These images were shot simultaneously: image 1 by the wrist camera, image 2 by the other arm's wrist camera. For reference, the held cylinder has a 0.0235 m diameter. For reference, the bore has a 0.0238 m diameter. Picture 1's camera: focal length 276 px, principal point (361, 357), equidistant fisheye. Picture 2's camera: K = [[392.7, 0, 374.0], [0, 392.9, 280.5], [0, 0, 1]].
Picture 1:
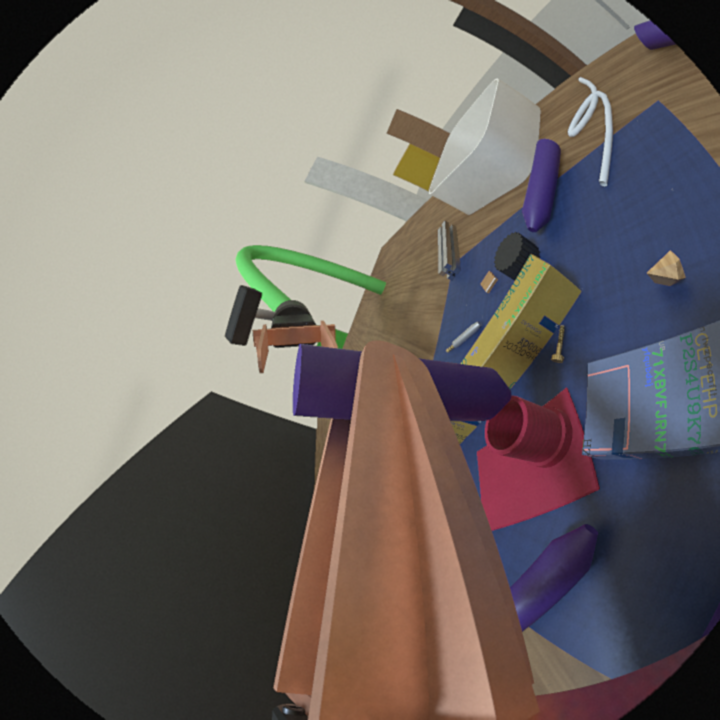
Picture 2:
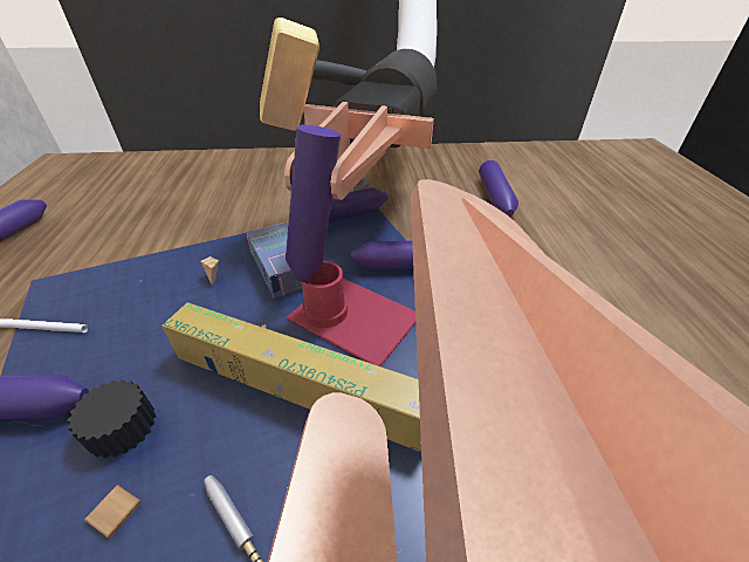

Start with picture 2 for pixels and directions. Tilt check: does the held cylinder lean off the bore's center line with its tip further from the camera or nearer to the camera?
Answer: Nearer
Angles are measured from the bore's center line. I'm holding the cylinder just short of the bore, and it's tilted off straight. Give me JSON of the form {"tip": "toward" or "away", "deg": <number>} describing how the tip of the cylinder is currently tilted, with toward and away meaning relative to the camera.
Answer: {"tip": "toward", "deg": 7}
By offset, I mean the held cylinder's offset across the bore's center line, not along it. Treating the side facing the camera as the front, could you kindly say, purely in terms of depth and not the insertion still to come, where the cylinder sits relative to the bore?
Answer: In front of it
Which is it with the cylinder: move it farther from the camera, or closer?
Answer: Move it farther from the camera, 4.6 mm.
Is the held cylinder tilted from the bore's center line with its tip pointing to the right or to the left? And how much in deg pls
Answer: Left, 12°
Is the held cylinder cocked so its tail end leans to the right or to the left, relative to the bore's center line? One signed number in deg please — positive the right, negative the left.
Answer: 12
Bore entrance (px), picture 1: (504, 424)
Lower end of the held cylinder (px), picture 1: (505, 394)
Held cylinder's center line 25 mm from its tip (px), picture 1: (466, 392)
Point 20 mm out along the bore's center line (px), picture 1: (472, 414)
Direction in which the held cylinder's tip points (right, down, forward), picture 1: [0.95, 0.11, 0.31]
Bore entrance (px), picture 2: (321, 273)
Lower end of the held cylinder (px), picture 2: (302, 278)
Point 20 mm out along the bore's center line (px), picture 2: (319, 249)
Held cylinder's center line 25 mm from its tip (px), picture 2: (306, 244)
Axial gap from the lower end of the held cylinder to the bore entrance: 1.4 mm
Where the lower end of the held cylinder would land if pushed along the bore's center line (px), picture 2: (302, 280)
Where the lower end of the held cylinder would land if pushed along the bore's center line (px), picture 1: (507, 395)
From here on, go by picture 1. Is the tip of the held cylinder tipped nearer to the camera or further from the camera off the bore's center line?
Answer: Further
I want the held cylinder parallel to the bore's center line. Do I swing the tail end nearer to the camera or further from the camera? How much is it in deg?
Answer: Further, 8°
